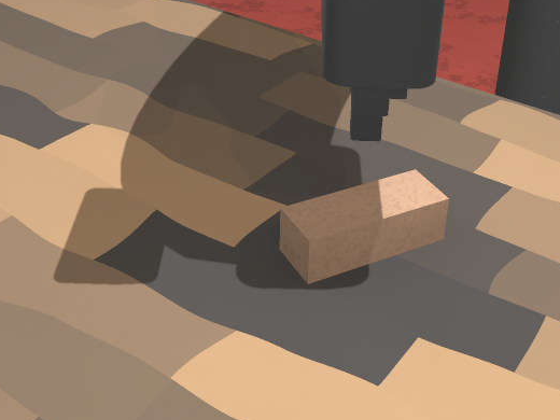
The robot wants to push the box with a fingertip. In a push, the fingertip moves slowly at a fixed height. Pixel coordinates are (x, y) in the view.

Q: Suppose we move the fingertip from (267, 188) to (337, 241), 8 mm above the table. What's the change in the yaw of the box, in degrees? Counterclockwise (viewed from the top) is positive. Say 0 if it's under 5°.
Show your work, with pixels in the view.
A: In the view, it goes mostly right.
The center of mass is at (364, 223). Projected to the push's height, it's at (363, 230).
The push's line passes below the center of mass.
Pushing right, below the center of mass, turns it counterclockwise.
Answer: 32
